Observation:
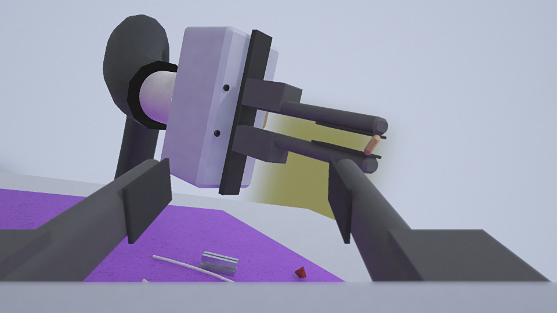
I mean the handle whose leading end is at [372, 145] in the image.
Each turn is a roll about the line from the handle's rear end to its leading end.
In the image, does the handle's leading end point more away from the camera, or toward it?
Toward

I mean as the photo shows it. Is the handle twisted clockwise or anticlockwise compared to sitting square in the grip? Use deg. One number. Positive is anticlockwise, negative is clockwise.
-19.6
